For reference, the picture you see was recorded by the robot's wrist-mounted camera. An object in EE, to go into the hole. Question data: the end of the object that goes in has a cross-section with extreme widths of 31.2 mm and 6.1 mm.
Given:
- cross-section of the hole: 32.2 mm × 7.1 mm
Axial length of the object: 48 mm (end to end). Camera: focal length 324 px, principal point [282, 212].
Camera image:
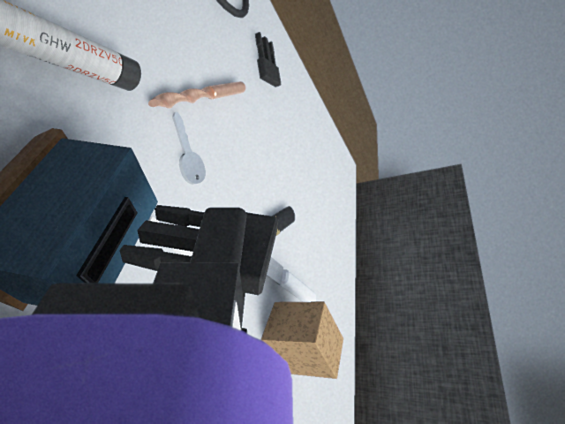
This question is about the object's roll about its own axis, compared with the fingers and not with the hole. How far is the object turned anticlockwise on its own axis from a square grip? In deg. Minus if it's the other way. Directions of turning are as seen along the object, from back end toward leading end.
-6
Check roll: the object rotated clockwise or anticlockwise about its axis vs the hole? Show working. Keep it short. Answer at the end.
Across its leading end, its midline runs from [140, 224] to [143, 237]
Matched to the hole, that would run from [139, 226] to [144, 235]
So it's rolled about 19° clockwise
Answer: Clockwise
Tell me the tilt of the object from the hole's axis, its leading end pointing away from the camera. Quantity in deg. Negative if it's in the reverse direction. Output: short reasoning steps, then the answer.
Leading end at [141, 231]
30 mm back along its center line: [221, 244]
If it were straight, that would be at [220, 244]
The difference has a component of 1.3 px further from the camera
At about 0.78 px/mm, that's 1.3 / 0.78 = 1.7 mm
Its back end leans asin(1.7 / 30) = 3° that way, so its leading end points nearer to the camera
Answer: -3
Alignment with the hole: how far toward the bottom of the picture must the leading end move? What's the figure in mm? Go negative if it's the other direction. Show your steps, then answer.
Leading end at [141, 231], hole at [113, 240]
Gap along the axis ≈ 13.6 mm
Pushed straight in, it lands at [107, 225]
Its miss has a component of 14.1 px toward the top of the picture
Scale that way ≈ 2.67 px/mm
Offset = 14.1 / 2.67 = 5.3 mm
Answer: 5.3
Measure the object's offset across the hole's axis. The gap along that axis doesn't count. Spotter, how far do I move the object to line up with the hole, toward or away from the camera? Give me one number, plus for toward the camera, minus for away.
-5.4 mm
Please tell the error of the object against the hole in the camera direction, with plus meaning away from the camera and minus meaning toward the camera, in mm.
-5.4 mm
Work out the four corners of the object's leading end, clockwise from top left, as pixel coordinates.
[158, 204], [159, 216], [122, 263], [119, 249]
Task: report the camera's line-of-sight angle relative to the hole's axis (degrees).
57°
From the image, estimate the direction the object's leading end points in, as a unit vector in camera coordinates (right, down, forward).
[-0.99, -0.16, 0.06]
